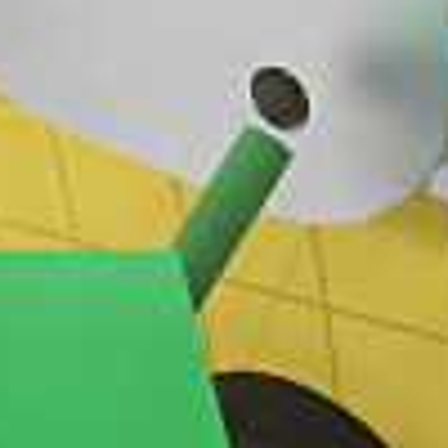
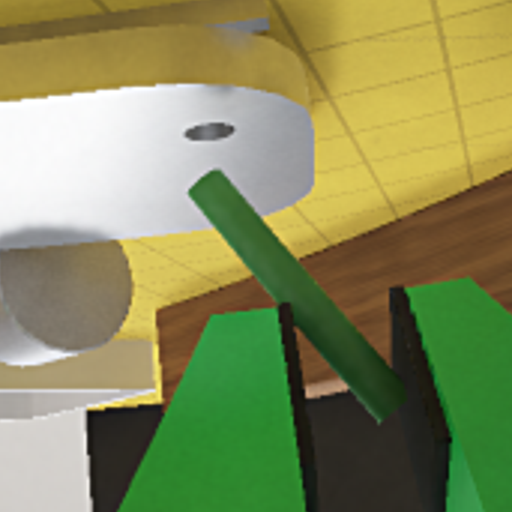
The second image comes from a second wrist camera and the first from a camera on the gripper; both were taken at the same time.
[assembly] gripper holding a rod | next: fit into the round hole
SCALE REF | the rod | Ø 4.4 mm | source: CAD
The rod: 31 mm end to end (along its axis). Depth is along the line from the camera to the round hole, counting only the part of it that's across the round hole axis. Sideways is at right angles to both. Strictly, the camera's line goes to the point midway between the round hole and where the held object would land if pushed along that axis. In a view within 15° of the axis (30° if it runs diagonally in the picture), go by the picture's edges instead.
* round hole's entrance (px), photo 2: (209, 132)
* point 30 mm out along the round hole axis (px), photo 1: (18, 287)
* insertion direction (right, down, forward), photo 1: [0.63, -0.51, 0.59]
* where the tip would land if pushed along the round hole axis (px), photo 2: (198, 122)
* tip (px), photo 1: (267, 143)

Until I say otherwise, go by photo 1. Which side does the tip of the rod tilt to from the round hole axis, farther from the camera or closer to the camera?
closer

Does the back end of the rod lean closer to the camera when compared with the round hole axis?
no

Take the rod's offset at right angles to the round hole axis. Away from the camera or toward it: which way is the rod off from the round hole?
toward

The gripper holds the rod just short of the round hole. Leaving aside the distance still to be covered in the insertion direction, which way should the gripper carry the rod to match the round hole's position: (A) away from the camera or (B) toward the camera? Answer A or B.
A

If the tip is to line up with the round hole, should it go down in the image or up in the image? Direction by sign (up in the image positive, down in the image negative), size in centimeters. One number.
0.2

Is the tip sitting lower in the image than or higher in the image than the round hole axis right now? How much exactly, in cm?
0.2 cm lower
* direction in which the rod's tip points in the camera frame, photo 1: [0.52, -0.84, 0.17]

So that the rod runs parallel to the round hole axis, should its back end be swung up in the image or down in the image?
up

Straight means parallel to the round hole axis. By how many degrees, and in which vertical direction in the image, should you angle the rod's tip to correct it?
20.8° down
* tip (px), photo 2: (204, 182)
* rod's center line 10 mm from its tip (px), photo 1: (198, 254)
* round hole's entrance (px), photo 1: (279, 99)
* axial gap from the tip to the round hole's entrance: 0.7 cm
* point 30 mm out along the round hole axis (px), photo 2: (238, 400)
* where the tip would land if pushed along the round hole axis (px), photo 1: (319, 105)
